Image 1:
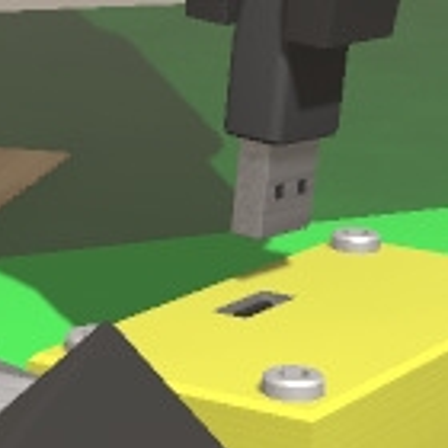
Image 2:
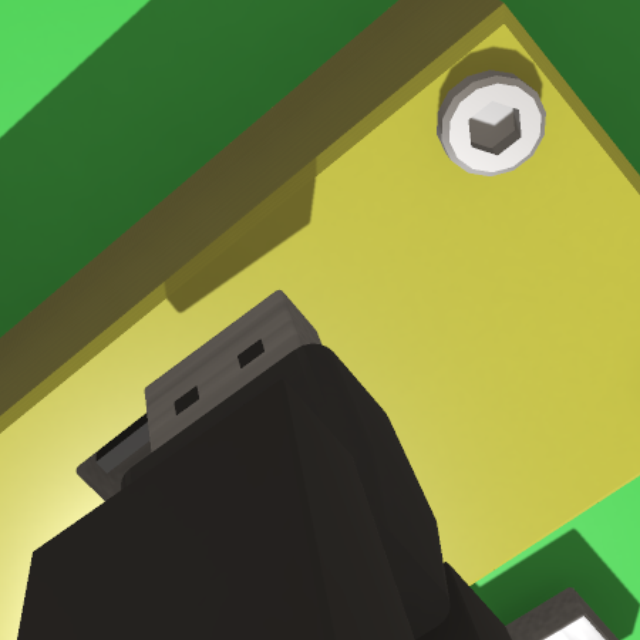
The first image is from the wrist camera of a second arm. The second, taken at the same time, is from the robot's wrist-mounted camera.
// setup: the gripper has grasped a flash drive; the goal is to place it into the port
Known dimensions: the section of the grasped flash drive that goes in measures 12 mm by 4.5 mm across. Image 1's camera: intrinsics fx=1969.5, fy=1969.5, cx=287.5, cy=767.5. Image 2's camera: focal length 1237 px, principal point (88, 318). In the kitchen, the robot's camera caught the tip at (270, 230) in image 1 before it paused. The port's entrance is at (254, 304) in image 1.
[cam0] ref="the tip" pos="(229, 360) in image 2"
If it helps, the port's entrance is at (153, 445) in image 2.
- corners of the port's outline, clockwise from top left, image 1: (210, 311), (262, 290), (297, 296), (246, 318)
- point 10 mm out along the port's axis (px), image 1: (257, 222)
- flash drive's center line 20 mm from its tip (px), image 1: (288, 67)
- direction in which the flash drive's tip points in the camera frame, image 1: [-0.12, 0.87, 0.47]
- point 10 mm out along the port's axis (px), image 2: (153, 516)
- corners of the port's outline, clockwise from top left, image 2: (72, 470), (193, 375), (237, 420), (116, 511)
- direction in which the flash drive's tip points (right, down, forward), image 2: [-0.02, -0.43, 0.90]
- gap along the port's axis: 6.4 mm
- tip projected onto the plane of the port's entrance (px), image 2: (224, 322)
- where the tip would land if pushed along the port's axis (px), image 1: (268, 280)
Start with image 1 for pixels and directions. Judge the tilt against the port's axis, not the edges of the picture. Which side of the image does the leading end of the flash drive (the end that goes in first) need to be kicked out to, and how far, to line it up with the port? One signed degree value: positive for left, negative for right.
-4°
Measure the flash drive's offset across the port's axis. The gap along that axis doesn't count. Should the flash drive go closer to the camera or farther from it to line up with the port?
Closer
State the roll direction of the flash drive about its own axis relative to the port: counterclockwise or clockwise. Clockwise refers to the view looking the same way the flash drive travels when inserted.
clockwise
